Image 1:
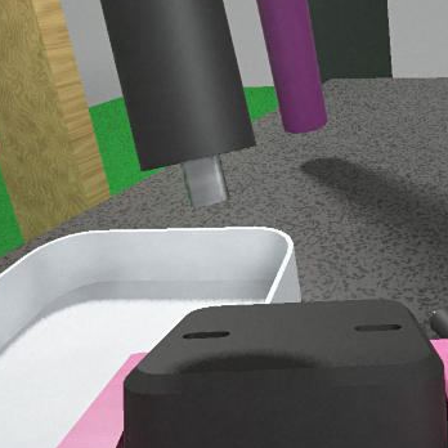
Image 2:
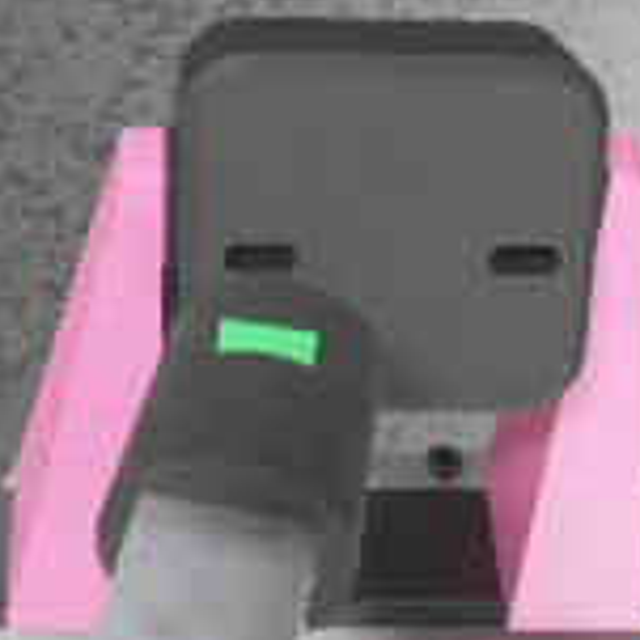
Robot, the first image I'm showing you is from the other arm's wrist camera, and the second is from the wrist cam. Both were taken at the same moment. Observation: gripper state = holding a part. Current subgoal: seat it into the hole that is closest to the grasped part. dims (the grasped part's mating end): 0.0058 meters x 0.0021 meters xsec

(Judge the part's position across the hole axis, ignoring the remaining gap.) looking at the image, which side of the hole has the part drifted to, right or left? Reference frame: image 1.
right
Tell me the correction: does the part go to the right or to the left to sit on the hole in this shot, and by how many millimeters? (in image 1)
To the left, 1.0 millimeters
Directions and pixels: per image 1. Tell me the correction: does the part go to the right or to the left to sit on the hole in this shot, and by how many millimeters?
To the left, 1.0 millimeters
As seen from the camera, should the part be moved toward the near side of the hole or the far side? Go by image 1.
near
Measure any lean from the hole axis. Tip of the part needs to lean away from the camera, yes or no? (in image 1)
No
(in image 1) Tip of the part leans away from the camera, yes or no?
Yes
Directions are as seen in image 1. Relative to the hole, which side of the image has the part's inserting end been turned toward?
Right
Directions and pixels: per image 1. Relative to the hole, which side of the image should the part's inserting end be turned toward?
Left
